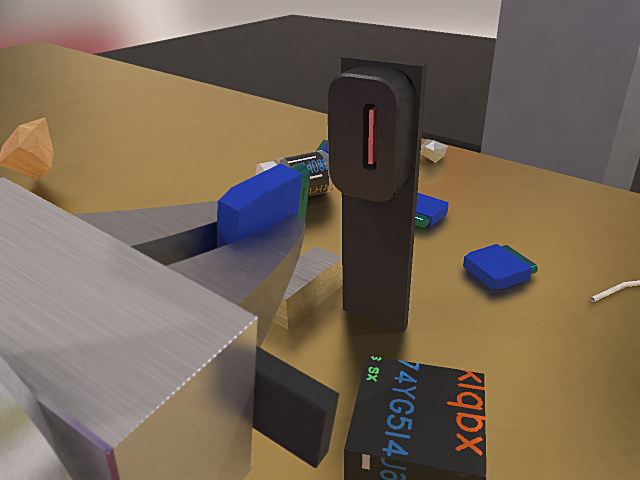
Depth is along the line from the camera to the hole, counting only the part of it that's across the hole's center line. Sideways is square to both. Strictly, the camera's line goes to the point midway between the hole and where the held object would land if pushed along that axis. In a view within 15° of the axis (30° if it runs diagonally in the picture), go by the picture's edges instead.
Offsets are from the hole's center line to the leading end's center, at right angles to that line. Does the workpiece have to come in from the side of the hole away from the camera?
No
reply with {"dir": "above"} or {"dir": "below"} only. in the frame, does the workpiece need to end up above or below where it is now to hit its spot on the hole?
{"dir": "above"}
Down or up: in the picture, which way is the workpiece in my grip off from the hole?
down
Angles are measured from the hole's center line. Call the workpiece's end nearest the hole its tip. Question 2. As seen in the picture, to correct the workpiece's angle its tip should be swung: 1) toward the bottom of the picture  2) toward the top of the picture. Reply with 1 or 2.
2
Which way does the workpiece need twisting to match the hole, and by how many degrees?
Counterclockwise, 9°
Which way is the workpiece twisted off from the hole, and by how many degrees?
Clockwise, 9°
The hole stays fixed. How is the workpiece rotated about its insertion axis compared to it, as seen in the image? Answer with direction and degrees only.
clockwise 9 degrees
